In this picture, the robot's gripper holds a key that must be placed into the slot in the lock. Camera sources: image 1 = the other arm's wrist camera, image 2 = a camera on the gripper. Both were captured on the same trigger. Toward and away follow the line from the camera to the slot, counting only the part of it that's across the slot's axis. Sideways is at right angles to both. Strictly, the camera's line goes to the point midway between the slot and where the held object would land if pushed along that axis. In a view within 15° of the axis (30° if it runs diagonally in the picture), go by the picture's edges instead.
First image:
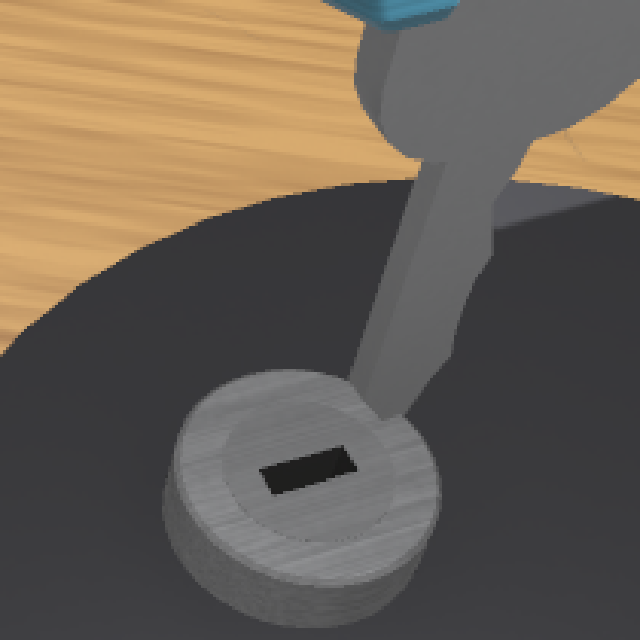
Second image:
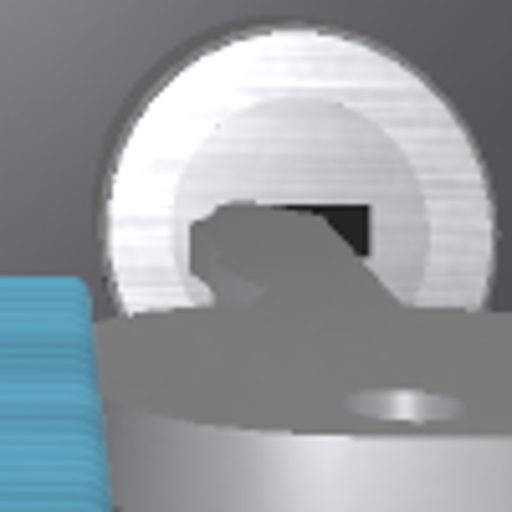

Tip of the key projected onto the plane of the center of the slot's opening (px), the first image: (362, 469)
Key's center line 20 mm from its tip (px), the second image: (304, 316)
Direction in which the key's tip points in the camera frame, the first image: [-0.05, 0.61, 0.79]

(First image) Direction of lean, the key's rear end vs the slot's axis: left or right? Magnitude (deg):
0.7° left
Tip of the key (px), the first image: (387, 405)

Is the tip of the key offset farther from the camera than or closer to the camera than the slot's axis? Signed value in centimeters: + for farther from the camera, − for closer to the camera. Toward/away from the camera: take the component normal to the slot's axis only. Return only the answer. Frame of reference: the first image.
0.2
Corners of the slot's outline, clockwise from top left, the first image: (257, 469), (343, 445), (358, 471), (273, 496)

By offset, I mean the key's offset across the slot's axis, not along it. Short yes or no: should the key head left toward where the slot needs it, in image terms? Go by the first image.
Yes

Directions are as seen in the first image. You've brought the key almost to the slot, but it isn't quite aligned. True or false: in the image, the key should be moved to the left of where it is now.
True
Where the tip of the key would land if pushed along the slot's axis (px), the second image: (221, 204)

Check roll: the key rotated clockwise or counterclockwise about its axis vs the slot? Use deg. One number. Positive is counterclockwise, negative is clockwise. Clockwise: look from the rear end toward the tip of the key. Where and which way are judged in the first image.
0.8
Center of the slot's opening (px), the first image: (308, 470)
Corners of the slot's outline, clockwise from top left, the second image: (228, 202), (371, 205), (372, 259), (228, 255)
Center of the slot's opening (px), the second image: (300, 230)
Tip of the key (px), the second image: (240, 227)
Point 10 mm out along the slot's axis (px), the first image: (338, 383)
